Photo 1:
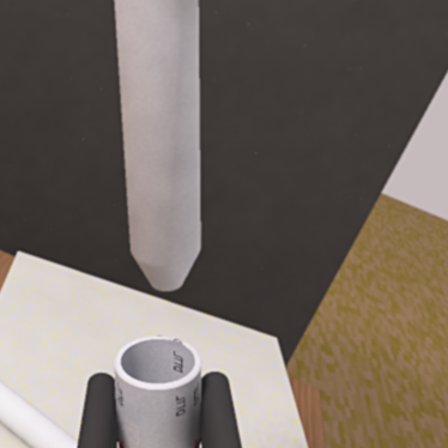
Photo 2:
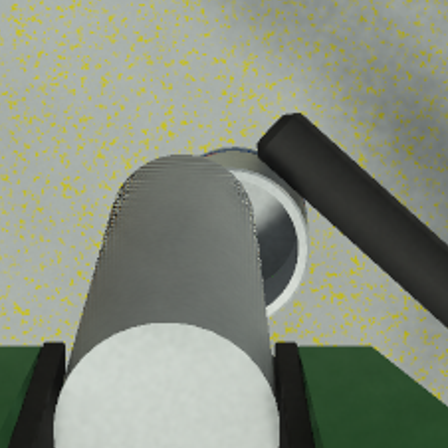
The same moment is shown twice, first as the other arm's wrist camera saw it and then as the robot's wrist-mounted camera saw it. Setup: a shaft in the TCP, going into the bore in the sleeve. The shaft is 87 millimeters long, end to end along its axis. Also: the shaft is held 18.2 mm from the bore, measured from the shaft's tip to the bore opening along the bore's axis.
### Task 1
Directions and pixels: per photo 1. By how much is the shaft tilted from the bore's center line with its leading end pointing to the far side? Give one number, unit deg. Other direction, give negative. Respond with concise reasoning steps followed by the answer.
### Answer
Leading end at [166, 282]
50 mm back along its center line: [160, 102]
If it were straight, that would be at [164, 97]
The difference has a component of 4.2 px to the near side
At about 1.04 px/mm, that's 4.2 / 1.04 = 4.0 mm
Its back end leans asin(4.0 / 50) = 5° that way, so its leading end points to the far side
=> 5

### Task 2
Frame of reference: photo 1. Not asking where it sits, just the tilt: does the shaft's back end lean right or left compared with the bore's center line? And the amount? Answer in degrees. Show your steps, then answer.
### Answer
Leading end at [166, 282]
50 mm back along its center line: [160, 102]
If it were straight, that would be at [164, 97]
The difference has a component of 4.9 px left
At about 4.27 px/mm, that's 4.9 / 4.27 = 1.1 mm
Its back end leans asin(1.1 / 50) = 1° that way, so its leading end points right
=> Left, 1°

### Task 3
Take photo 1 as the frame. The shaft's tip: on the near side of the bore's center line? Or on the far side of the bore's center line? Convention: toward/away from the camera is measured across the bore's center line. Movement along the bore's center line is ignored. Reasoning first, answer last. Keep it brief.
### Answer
Leading end at [166, 282], bore at [157, 360]
Gap along the axis ≈ 18.2 mm
Pushed straight in, it lands at [167, 339]
Its miss has a component of 20.4 px to the far side
Scale that way ≈ 2.17 px/mm
Offset = 20.4 / 2.17 = 9.4 mm
=> Far side

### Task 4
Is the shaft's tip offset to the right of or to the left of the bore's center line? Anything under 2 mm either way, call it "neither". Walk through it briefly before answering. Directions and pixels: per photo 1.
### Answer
Leading end at [166, 282], bore at [157, 360]
Gap along the axis ≈ 18.2 mm
Pushed straight in, it lands at [167, 339]
Its miss has a component of 9.8 px right
Scale that way ≈ 3.7 px/mm
Offset = 9.8 / 3.7 = 2.6 mm
=> Right
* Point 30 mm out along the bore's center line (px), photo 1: [156, 259]
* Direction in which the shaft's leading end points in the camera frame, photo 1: [0.05, 0.89, 0.46]
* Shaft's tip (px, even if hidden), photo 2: [183, 208]
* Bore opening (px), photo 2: [228, 248]
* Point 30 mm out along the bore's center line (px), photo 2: [220, 287]
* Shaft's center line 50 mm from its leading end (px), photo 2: [176, 309]
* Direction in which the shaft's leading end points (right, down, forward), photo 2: [0.00, -0.18, 0.98]
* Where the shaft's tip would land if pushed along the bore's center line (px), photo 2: [191, 190]

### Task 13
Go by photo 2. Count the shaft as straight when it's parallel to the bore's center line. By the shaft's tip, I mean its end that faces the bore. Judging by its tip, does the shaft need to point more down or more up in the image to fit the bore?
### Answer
down

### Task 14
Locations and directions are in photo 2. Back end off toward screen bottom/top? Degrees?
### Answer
Toward screen bottom, 4°
